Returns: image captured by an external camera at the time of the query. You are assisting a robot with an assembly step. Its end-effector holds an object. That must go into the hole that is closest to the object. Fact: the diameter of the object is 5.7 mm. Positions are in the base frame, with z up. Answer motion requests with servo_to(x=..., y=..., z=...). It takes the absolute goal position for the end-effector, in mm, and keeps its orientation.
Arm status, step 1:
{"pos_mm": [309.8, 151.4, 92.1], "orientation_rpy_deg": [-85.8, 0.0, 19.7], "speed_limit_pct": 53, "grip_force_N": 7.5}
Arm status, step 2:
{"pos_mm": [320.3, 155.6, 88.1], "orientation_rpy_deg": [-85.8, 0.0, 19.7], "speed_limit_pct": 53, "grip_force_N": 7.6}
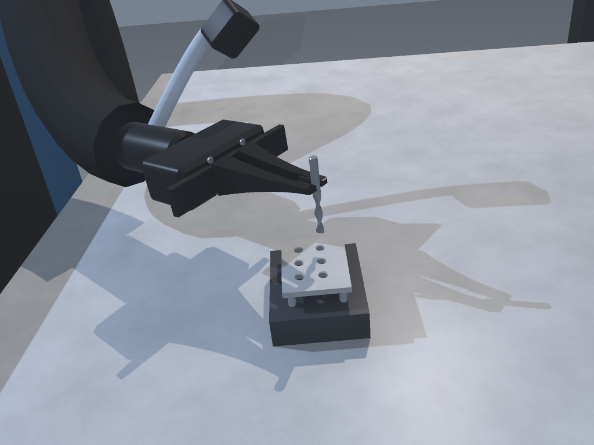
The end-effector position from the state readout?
[320.3, 155.6, 88.1]

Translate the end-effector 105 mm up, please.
servo_to(x=320.3, y=155.6, z=193.1)

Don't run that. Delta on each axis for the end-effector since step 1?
[10.5, 4.2, -4.0]
